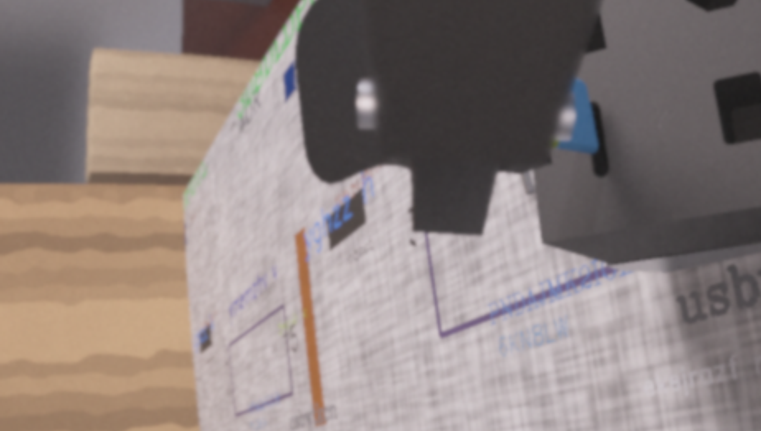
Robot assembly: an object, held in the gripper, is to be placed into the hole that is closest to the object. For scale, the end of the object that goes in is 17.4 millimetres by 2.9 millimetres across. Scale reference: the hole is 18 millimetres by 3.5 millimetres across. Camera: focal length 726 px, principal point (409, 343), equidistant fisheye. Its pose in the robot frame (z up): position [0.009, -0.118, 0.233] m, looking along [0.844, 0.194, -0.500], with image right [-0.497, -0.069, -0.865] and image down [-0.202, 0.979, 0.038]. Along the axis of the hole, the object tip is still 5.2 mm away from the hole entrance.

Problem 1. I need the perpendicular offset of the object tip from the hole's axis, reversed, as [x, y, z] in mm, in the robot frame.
[-0.8, 3.7, 0.1]
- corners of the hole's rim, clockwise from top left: (584, 105), (598, 101), (609, 174), (594, 177)
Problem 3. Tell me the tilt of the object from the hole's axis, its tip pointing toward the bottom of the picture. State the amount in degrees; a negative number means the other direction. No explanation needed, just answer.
-6
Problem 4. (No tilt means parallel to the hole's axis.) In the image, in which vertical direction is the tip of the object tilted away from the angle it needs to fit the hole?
Up
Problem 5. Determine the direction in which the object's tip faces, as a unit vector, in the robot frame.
[0.18, -0.03, -0.98]
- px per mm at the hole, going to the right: 4.1
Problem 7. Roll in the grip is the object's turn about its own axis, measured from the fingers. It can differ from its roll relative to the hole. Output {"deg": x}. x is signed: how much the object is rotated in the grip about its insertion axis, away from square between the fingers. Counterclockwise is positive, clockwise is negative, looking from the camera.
{"deg": -5}
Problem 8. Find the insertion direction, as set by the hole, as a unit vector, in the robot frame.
[0.40, 0.12, -0.91]
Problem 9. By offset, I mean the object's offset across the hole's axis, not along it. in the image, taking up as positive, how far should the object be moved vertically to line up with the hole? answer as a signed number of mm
-3.8 mm
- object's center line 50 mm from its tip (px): (418, 83)
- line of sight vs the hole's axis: 26°
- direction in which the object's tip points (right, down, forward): [0.76, -0.10, 0.64]
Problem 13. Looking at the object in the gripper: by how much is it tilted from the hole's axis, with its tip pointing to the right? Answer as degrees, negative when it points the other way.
15
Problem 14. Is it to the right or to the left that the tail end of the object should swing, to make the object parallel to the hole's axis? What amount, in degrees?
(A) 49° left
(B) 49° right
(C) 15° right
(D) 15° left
C
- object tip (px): (587, 117)
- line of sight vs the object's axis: 36°
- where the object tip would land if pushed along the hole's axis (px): (595, 123)
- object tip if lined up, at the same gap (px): (588, 133)
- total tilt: 16°
